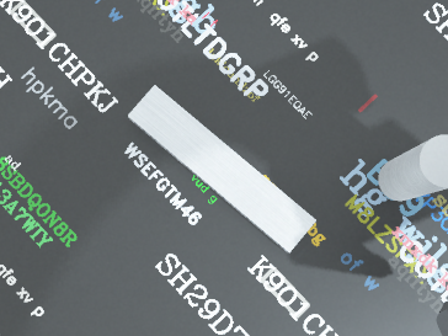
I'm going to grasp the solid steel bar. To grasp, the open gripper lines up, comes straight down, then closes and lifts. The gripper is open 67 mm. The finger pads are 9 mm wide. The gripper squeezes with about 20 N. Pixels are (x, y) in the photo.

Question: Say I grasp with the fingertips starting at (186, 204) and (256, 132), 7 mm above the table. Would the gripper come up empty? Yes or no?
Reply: No
